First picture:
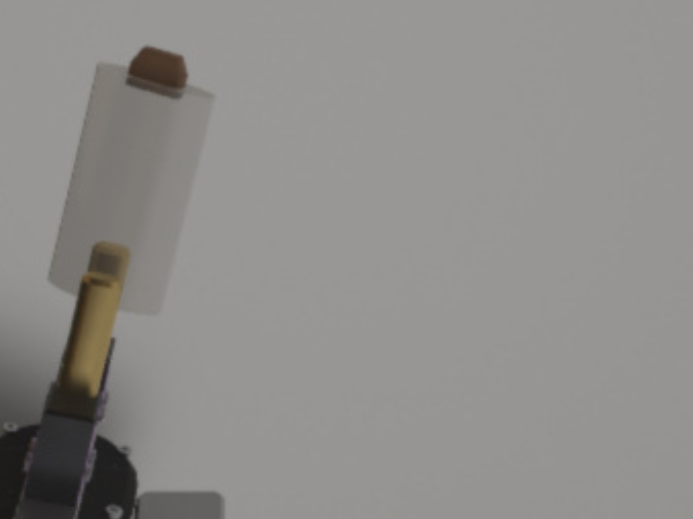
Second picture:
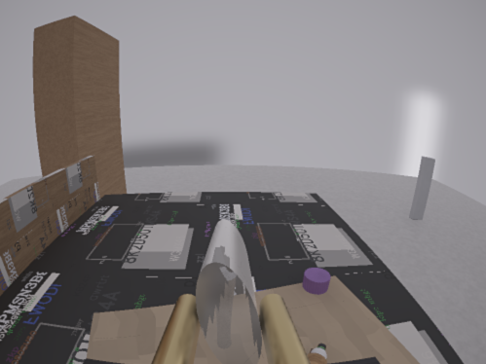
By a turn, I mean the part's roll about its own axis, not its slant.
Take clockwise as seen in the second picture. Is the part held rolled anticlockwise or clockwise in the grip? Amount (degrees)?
14.0° anticlockwise
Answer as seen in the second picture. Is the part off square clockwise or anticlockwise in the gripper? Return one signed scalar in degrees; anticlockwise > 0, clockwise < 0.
+14.0
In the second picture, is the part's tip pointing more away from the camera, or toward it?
away
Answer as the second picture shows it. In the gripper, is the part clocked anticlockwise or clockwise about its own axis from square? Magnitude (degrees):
14.0° anticlockwise
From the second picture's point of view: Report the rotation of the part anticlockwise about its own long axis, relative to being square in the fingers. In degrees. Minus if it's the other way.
+14.0
